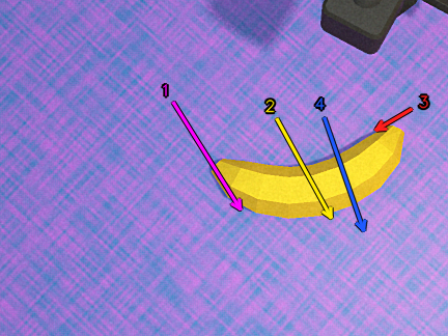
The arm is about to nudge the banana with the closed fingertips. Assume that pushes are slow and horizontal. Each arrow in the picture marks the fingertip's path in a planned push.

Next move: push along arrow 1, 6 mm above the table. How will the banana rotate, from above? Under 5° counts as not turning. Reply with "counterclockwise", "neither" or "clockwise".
counterclockwise
